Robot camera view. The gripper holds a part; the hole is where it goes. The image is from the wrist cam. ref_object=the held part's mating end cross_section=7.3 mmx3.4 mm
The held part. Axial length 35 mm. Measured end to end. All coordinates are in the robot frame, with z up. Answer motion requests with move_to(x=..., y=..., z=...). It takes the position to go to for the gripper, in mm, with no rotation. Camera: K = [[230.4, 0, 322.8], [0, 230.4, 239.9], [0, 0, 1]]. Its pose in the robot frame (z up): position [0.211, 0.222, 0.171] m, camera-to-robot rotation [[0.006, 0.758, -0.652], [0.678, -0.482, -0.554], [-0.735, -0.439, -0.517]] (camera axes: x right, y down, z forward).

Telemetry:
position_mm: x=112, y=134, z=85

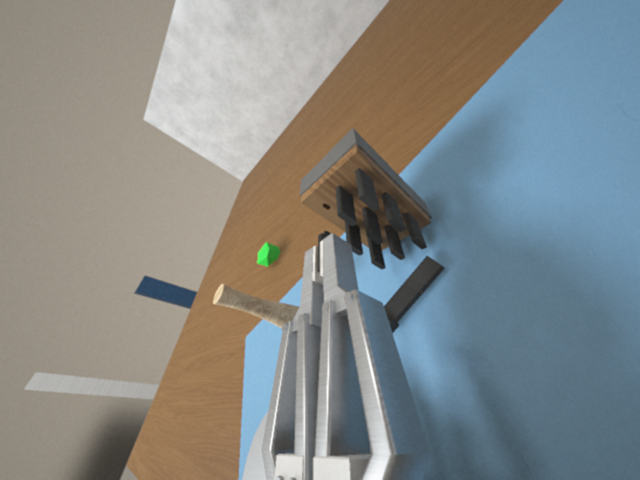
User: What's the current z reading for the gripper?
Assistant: 85
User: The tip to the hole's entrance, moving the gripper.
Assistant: move_to(x=83, y=134, z=85)
